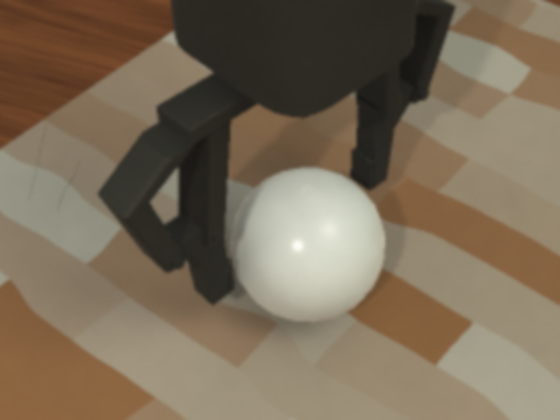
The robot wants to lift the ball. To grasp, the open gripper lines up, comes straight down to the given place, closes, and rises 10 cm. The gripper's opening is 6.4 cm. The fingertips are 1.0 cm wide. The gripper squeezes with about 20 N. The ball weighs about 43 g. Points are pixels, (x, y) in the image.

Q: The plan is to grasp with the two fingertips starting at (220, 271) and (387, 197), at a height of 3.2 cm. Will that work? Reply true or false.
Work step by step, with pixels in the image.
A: Way in: clear.
The fingers overlap it by 2.0 cm from their tips.
Width at the pads: 4.8 cm
Once gripped, the pads press on it about 10° from head-on.
Weight: about 43 g
Center of mass: (307, 244), 0.1 cm horizontally from the middle of where it's gripped
The pads can hold that.
Answer: true
